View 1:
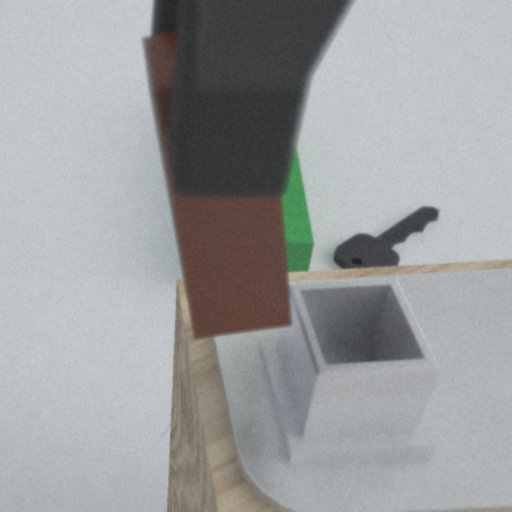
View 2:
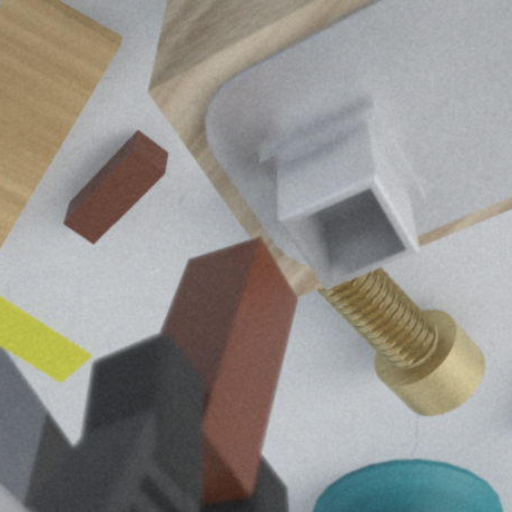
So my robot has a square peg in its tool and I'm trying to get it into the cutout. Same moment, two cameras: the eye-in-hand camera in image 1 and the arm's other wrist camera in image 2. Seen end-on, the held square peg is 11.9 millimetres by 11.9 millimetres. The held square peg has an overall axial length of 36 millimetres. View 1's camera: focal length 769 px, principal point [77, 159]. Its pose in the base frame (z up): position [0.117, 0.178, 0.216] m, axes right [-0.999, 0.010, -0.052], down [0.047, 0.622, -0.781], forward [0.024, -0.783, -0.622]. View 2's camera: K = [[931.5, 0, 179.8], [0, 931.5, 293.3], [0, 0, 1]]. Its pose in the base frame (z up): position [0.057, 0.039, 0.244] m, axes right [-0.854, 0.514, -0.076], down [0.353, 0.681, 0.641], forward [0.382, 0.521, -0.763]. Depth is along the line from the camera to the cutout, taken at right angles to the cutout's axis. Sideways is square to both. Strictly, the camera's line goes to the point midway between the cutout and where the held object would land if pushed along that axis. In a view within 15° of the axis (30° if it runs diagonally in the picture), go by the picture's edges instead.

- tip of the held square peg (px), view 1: [235, 298]
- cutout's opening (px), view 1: [359, 322]
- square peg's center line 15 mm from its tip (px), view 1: [223, 208]
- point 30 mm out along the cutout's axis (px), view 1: [410, 135]
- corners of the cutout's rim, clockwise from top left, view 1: [299, 289], [390, 284], [425, 359], [325, 364]
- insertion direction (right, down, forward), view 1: [0.05, 0.78, 0.62]
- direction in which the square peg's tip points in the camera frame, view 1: [0.21, 0.81, 0.55]
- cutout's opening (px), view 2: [349, 236]
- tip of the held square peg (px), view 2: [243, 279]
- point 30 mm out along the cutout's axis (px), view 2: [365, 388]
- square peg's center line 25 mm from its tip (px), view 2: [204, 404]
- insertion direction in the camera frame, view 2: [0.08, -0.64, 0.76]
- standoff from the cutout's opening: 3.1 mm
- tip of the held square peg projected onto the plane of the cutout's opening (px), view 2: [243, 265]
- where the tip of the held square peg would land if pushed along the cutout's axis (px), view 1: [233, 313]
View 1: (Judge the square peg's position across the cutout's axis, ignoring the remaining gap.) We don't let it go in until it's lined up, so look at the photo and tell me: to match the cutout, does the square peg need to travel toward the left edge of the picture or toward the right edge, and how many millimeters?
Toward the right edge, 15.6 mm
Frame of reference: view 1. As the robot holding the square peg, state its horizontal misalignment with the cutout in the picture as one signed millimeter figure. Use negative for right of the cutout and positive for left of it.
+15.6 mm
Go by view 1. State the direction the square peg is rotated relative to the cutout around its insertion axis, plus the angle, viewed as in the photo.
clockwise, 2°
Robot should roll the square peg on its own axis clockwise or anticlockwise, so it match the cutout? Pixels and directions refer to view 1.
anticlockwise
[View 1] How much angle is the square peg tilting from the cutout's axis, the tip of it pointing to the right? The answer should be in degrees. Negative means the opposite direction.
10
